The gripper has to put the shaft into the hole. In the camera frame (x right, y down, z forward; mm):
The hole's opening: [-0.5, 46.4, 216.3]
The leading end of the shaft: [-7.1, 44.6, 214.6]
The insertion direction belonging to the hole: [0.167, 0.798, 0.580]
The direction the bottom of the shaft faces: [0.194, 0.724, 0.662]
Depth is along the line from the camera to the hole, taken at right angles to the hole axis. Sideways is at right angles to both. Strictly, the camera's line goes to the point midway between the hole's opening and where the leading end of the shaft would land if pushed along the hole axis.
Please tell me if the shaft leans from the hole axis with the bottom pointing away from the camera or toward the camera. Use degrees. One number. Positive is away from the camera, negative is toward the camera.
6
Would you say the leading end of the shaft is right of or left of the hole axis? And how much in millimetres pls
left, 6 mm
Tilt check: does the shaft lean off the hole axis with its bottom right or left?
right
